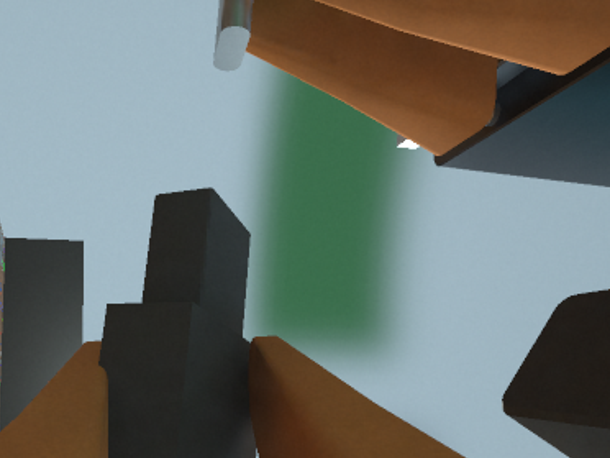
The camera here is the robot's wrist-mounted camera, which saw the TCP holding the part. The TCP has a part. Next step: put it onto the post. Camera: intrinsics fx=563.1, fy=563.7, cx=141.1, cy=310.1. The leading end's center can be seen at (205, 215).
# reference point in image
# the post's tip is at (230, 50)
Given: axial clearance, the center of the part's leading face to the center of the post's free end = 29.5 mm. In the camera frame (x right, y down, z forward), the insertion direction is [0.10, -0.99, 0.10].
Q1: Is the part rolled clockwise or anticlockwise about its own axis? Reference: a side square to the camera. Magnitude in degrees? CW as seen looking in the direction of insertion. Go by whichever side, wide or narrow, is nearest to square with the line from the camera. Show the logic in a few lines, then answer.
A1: Across its leading end, its midline runs from (178, 217) to (234, 211)
Square to the camera, that would run from (175, 212) to (235, 217)
So it's rolled about 25° anticlockwise
Final answer: Anticlockwise, 25°
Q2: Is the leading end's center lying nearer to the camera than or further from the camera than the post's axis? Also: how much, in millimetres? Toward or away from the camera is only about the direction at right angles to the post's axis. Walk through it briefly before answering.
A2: Leading end at (205, 215), post at (230, 50)
Gap along the axis ≈ 29.5 mm
Pushed straight on, it lands at (219, 62)
Its miss has a component of 12.4 px further from the camera
Scale that way ≈ 3.02 px/mm
Offset = 12.4 / 3.02 = 4.1 mm
Final answer: Further, 4.1 mm
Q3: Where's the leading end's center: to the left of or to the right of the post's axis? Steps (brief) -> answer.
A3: Leading end at (205, 215), post at (230, 50)
Gap along the axis ≈ 29.5 mm
Pushed straight on, it lands at (219, 62)
Its miss has a component of 10.4 px to the left
Scale that way ≈ 5.47 px/mm
Offset = 10.4 / 5.47 = 1.9 mm
Final answer: Left
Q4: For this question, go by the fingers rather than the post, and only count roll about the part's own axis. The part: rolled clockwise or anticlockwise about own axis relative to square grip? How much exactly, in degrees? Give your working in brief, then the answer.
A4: Across its leading end, its midline runs from (178, 217) to (234, 211)
Square in the fingers, that would run from (175, 211) to (235, 218)
So it's rolled about 28° anticlockwise
Final answer: Anticlockwise, 28°
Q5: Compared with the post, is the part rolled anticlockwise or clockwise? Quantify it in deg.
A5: Anticlockwise, 29°
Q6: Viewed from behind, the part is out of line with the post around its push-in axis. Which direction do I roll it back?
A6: Clockwise
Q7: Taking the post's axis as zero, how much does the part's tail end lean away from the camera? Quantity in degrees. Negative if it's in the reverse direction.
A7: -9
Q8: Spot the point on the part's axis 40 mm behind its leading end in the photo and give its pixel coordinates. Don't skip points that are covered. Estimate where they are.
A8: (182, 437)
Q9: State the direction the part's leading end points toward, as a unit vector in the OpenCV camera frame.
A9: [0.12, -0.96, 0.24]
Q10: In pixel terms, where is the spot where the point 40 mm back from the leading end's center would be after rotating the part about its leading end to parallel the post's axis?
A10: (185, 436)
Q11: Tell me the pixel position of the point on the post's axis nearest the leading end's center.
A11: (216, 209)
